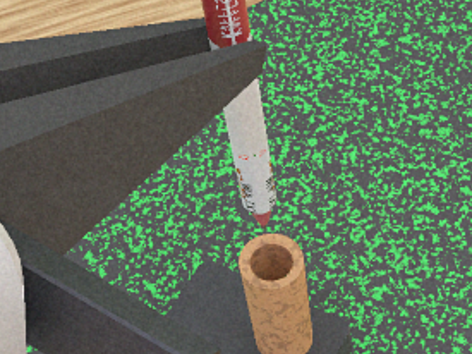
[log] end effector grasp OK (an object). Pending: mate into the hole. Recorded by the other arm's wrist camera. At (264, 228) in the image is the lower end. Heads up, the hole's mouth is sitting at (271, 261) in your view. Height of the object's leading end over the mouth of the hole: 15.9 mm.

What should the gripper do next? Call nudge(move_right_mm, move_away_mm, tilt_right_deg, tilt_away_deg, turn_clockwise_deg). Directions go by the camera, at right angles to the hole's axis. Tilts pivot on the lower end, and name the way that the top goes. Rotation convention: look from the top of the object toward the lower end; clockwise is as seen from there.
nudge(0.3, -0.5, 0, 0, 0)
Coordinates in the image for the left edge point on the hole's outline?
(249, 264)
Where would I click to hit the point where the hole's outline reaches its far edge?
(268, 242)
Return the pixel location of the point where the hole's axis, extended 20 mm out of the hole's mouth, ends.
(264, 221)
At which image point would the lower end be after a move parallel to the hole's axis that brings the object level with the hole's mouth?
(269, 259)
